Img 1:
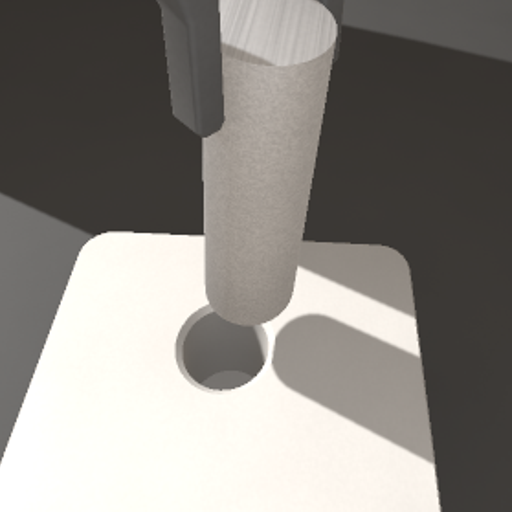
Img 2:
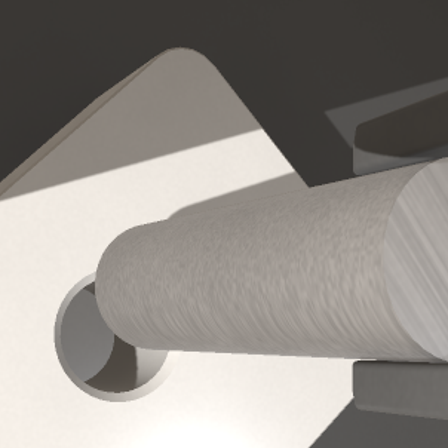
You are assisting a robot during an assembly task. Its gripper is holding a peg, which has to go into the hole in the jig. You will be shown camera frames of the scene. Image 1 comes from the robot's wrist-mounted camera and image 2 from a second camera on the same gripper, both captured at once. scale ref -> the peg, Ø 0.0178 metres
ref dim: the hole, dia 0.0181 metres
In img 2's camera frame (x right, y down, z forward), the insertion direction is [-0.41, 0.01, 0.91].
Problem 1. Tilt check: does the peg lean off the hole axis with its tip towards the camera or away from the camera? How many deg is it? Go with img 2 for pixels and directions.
Towards, 4 degrees

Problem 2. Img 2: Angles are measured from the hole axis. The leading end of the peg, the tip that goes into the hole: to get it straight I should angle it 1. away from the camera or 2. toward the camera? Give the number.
1

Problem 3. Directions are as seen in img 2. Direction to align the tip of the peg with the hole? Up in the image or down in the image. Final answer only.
Down
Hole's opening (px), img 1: (225, 344)
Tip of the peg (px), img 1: (249, 283)
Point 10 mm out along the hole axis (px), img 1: (224, 318)
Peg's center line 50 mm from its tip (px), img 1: (263, 102)
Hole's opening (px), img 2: (119, 334)
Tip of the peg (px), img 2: (153, 286)
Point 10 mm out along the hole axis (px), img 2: (142, 334)
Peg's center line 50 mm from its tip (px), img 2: (366, 268)
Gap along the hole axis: 14.9 mm
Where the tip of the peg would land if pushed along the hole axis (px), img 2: (119, 291)
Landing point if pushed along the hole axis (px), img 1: (249, 323)

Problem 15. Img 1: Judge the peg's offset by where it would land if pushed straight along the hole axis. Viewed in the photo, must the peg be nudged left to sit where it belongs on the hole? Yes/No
Yes
